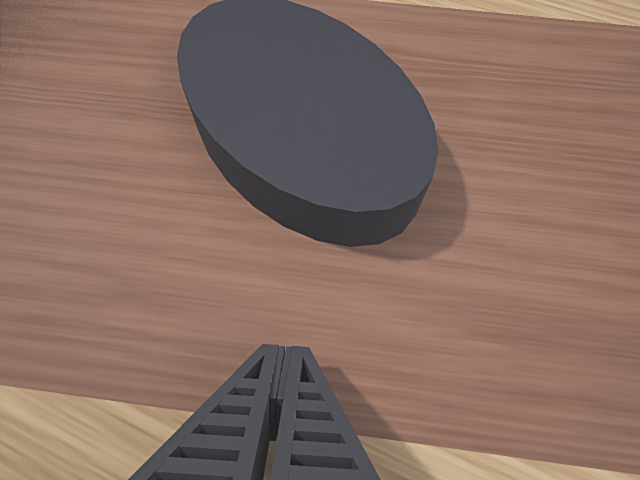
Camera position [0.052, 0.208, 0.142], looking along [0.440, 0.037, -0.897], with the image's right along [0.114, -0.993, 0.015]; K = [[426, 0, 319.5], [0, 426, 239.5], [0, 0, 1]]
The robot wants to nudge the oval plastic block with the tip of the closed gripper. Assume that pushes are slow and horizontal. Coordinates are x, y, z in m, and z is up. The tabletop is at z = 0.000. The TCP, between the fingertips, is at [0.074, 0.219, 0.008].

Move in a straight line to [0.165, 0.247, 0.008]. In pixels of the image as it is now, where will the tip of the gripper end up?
[250, 125]

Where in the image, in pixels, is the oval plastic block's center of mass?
[301, 113]

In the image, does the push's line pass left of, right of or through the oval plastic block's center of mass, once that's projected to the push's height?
Left of it

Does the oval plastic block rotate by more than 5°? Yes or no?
Yes
